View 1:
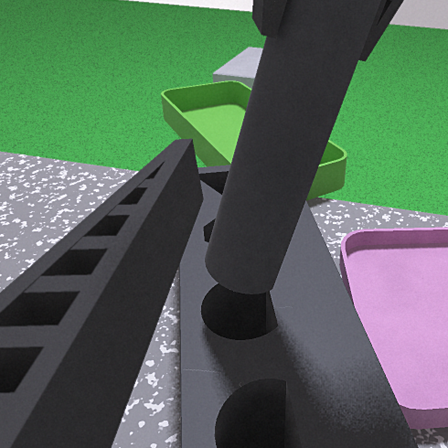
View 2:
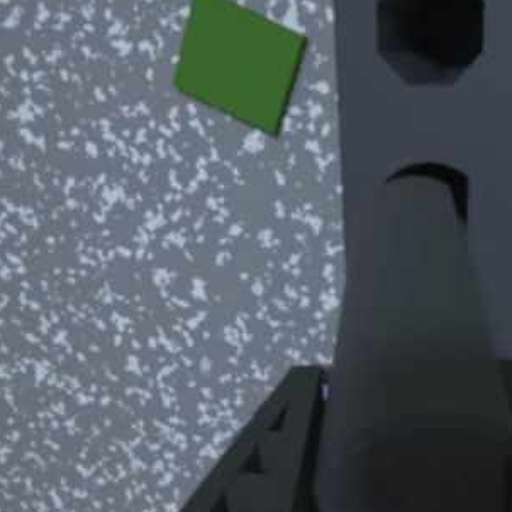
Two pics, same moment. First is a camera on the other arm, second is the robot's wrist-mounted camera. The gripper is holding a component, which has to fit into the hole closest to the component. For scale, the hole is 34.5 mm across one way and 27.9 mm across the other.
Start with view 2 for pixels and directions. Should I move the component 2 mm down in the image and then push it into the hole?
No. Swing the component's rear end 15° left and 3° up in the image, pivoting on its tip. Then make that move, and push it straight in.
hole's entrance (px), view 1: (245, 304)
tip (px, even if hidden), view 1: (244, 266)
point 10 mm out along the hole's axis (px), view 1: (244, 285)
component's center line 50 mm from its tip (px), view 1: (280, 155)
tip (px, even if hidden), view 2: (414, 235)
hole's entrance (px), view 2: (429, 226)
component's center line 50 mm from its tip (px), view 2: (420, 310)
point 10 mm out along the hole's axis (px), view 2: (421, 234)
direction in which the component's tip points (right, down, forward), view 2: [-0.01, -0.47, 0.88]
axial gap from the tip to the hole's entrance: 18 mm
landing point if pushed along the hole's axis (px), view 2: (429, 220)
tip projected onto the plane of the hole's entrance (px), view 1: (245, 301)
